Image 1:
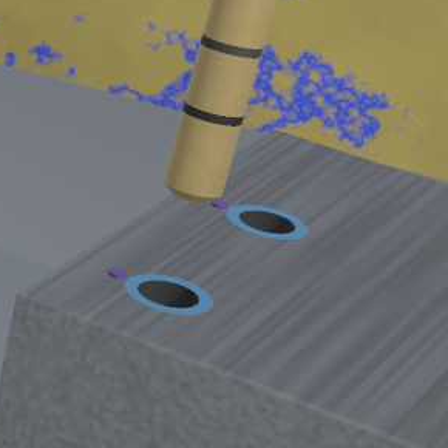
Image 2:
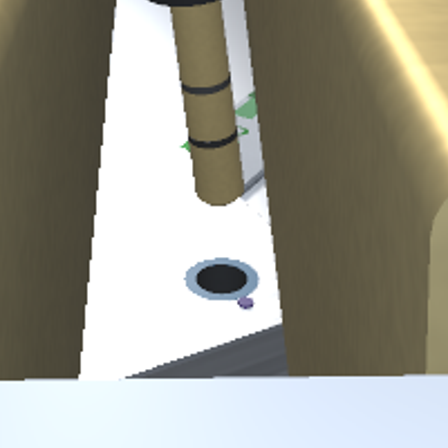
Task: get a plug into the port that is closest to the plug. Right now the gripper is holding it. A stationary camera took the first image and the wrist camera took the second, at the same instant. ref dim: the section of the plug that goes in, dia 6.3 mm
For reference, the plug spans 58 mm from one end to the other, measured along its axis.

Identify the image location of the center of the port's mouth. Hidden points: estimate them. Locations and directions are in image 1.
(168, 294)

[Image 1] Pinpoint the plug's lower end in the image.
(190, 196)

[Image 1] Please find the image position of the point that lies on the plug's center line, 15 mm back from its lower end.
(226, 63)

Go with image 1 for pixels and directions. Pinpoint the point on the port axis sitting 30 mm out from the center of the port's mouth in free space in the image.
(227, 38)

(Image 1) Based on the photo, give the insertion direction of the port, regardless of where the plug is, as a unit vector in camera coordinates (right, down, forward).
[-0.12, 0.91, 0.39]

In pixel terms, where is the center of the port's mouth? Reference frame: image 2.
(221, 279)

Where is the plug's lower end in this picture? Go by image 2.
(220, 196)

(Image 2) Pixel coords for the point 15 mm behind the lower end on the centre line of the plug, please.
(207, 92)

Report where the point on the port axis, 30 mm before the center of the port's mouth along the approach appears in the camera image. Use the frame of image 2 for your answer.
(220, 64)

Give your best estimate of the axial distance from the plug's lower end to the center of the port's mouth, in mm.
11.8

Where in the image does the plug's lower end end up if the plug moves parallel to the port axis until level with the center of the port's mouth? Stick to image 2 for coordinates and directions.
(221, 279)

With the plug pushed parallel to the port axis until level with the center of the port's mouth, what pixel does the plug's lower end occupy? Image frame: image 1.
(168, 293)

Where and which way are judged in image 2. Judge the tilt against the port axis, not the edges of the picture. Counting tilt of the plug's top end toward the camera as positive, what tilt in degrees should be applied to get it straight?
-4°

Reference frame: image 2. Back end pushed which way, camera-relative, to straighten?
Away from the camera.

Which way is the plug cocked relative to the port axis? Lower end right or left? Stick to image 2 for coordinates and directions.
Right

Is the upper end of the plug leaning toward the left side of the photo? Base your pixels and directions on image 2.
Yes

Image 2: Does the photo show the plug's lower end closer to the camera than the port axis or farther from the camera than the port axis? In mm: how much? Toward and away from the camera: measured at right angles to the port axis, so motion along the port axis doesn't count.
0.1 mm closer

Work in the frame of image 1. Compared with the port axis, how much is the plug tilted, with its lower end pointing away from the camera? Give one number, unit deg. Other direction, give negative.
-7

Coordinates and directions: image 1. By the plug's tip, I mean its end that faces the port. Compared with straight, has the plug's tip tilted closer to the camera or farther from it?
Closer to the camera.
